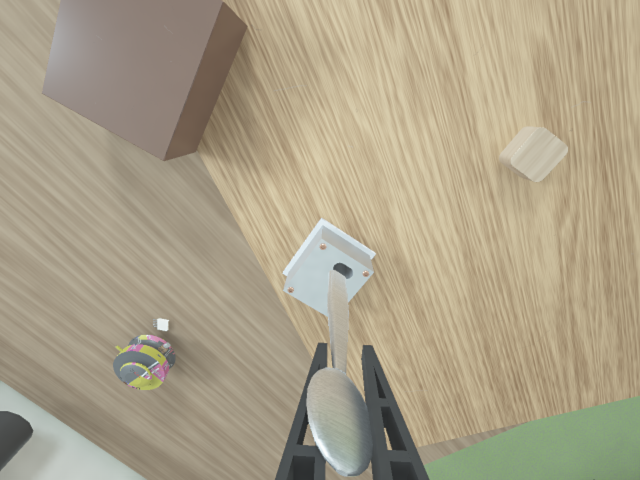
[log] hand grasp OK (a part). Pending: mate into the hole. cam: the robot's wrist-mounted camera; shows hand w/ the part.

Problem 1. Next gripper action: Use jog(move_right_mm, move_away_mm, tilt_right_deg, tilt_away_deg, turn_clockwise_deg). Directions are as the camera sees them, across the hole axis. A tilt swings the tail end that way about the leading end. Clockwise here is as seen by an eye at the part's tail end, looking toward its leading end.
jog(5.0, 27.1, 0, 6, 1)
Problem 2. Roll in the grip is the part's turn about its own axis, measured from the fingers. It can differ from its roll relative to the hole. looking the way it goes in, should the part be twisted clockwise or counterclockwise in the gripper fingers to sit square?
counterclockwise
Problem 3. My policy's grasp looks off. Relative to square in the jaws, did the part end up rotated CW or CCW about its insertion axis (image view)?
CW
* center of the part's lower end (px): (337, 274)
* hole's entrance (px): (343, 270)
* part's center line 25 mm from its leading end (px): (337, 289)
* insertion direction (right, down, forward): [0.04, -0.38, 0.92]
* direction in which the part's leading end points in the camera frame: [0.04, -0.28, 0.96]
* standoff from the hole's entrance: 56 mm
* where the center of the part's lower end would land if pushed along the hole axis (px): (336, 244)
